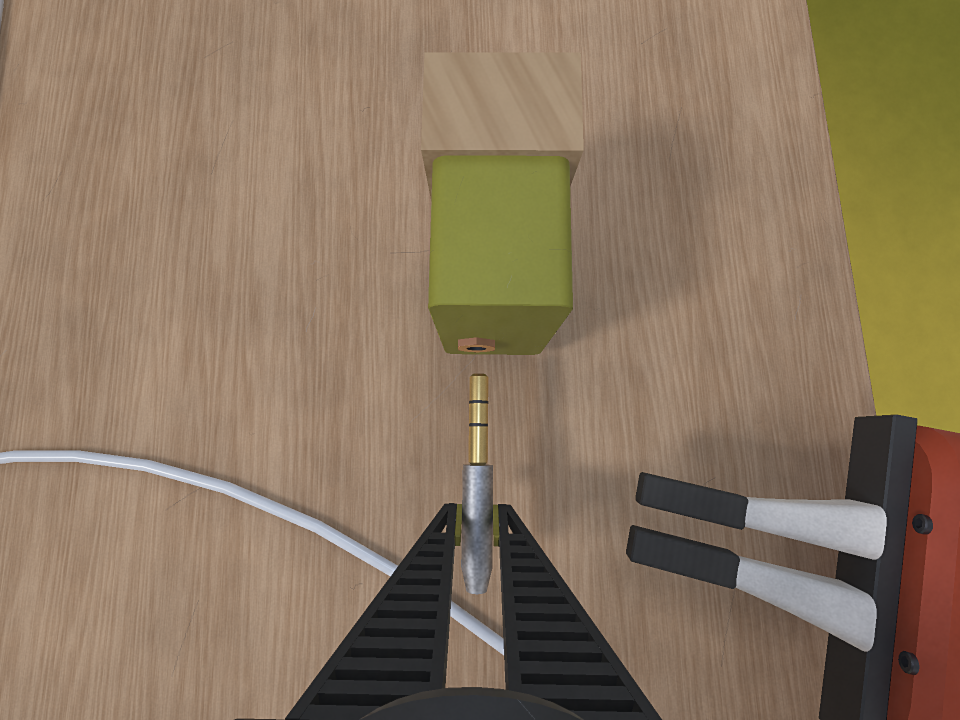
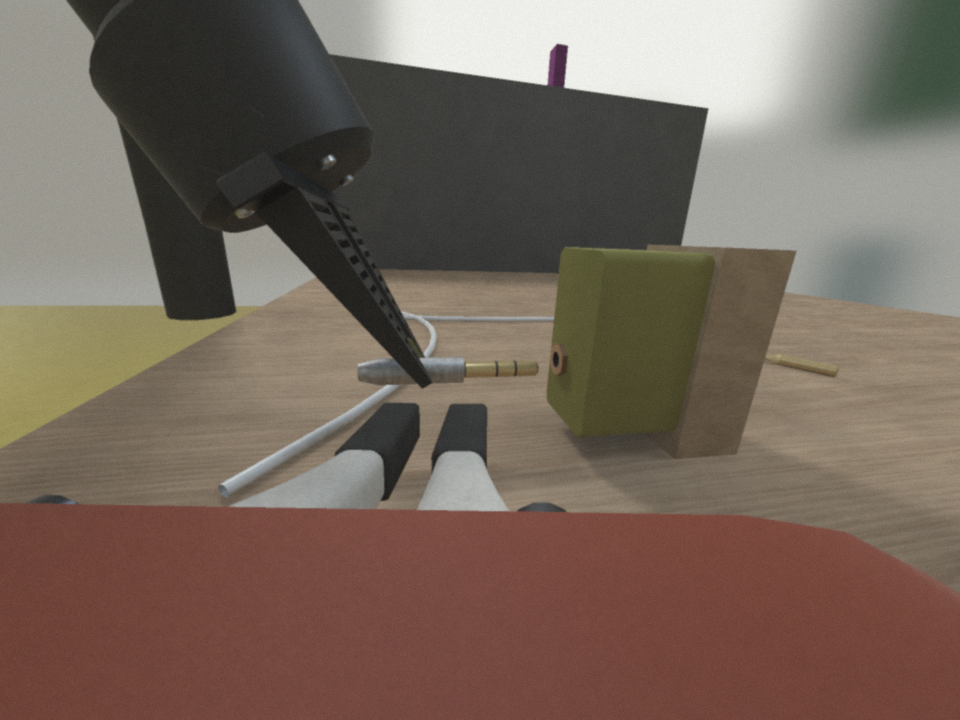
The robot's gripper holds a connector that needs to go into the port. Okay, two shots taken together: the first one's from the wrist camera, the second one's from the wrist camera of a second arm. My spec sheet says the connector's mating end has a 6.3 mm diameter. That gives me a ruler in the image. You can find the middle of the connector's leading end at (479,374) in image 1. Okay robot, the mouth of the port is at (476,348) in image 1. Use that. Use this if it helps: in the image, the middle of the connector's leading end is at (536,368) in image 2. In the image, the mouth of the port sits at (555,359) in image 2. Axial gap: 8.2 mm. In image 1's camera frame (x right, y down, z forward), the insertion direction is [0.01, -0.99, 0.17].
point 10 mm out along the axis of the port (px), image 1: (476,378)
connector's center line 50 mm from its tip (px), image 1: (477,529)
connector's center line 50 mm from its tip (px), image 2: (409,371)
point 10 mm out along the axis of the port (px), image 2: (532,360)
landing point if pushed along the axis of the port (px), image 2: (555,367)
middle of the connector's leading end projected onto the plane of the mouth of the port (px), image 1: (479,350)
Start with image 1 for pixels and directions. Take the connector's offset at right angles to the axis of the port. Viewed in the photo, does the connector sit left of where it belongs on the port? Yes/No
No
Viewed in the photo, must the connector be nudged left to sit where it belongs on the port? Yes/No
Yes
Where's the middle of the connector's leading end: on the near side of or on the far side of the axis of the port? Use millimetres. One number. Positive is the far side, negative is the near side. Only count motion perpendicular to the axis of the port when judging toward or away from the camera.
3.1
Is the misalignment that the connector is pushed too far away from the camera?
Yes
